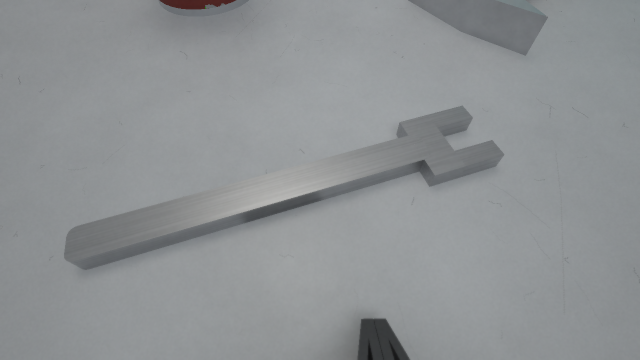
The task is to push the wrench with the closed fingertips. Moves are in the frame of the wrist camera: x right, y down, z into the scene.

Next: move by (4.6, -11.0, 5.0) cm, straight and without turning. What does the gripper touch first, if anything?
Nothing
